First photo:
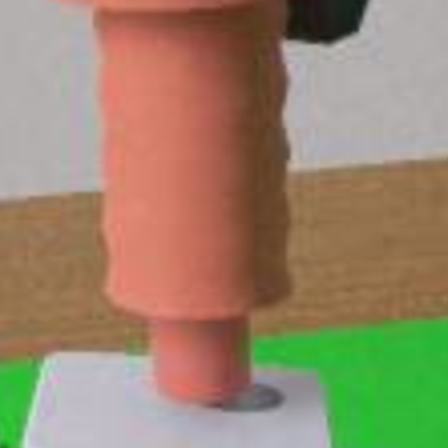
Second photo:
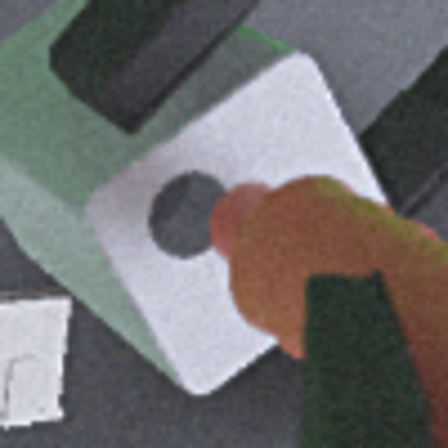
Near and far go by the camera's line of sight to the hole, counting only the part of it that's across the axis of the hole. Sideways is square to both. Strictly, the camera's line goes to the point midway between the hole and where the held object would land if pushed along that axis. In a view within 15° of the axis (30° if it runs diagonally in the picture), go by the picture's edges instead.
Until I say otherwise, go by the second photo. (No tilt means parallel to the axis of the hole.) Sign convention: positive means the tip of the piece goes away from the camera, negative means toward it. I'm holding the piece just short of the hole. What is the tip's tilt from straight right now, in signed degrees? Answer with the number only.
-6
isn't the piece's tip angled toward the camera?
yes
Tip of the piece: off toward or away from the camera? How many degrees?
Toward, 6°
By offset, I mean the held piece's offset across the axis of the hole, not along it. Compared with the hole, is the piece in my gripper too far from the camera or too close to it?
It's too far from the camera.
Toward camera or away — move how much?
4.4 mm toward the camera.
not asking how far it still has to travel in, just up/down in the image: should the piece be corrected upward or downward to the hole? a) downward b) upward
a
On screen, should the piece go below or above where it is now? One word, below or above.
below
